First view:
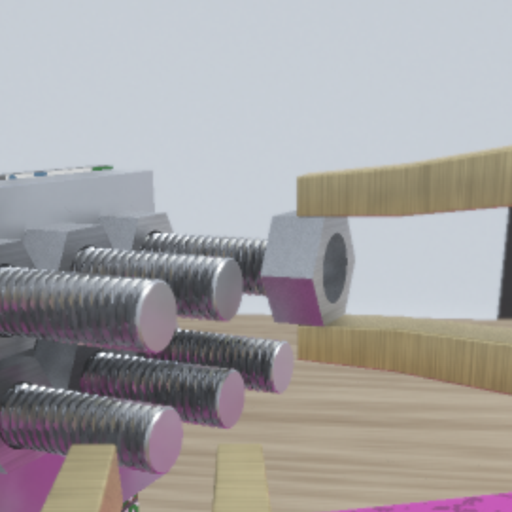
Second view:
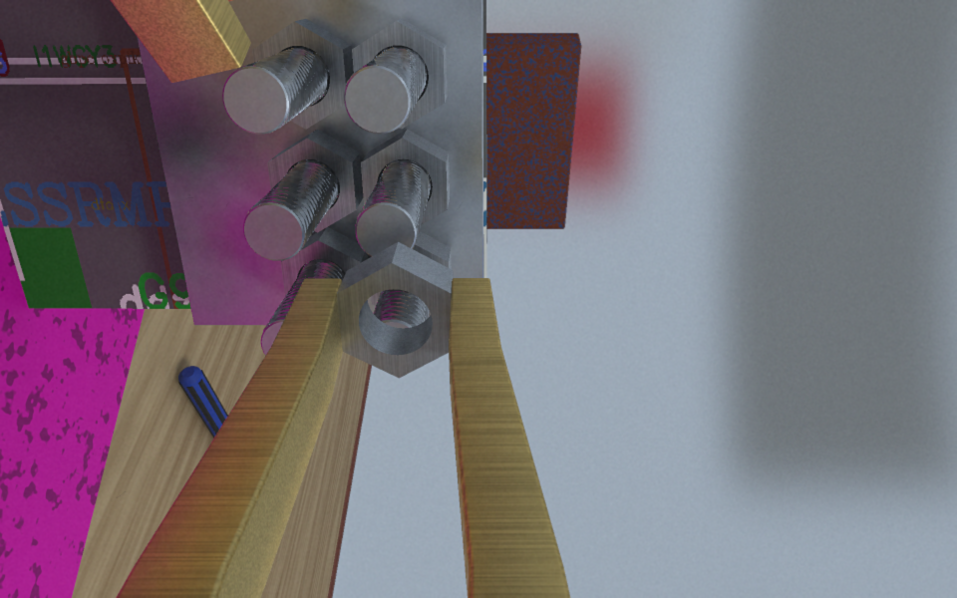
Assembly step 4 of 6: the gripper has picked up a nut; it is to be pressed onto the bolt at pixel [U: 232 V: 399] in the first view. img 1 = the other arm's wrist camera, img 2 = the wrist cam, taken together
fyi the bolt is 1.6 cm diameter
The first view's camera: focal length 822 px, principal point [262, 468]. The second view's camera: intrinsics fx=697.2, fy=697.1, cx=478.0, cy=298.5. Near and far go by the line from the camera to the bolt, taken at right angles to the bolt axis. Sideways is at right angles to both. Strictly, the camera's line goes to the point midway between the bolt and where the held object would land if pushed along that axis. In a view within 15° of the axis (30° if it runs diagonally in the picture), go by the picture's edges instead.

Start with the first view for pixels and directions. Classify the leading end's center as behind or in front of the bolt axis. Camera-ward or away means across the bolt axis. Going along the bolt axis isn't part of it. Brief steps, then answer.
The first view: leading end at [284, 265], bolt at [232, 399]
The second view: leading end at [401, 297], bolt at [273, 232]
Let g be the gap along the axis, d the offset away from the first view's camera, and s the offset downward in the first view
s ≈ -34.9 mm
In the first view it looks 8.4 mm out along the axis: 0.89 g + 0.45 d + 0.04 s = 8.4
In the second view it looks -7.1 mm out along the axis: 0.44 g + 0.8 d + 0.42 s = -7.1
Solving: g = 8.6 mm, d = 4.7 mm
So: behind

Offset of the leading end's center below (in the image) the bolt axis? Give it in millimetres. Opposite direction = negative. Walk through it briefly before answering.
Leading end at [284, 265], bolt at [232, 399]
Gap along the axis ≈ 8.6 mm
Pushed straight on, it lands at [254, 263]
Its miss has a component of 137.7 px toward the top of the picture
Scale that way ≈ 3.94 px/mm
Offset = 137.7 / 3.94 = 34.9 mm
So: -34.9

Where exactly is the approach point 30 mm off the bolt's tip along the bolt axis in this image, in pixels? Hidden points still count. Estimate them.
[341, 415]

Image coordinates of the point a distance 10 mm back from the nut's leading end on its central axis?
[321, 267]

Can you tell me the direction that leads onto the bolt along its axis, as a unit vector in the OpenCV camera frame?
[-0.90, -0.16, 0.40]

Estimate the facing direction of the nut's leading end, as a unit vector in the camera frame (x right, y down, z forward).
[-0.90, -0.15, 0.41]

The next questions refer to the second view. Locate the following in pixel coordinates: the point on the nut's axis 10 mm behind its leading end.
[397, 315]

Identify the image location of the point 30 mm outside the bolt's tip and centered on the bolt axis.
[233, 280]

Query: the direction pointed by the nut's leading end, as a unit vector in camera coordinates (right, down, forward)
[0.00, -0.42, 0.91]

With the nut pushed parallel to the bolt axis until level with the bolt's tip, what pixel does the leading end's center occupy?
[405, 283]

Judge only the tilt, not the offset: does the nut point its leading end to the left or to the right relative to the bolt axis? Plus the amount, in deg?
left, 1°
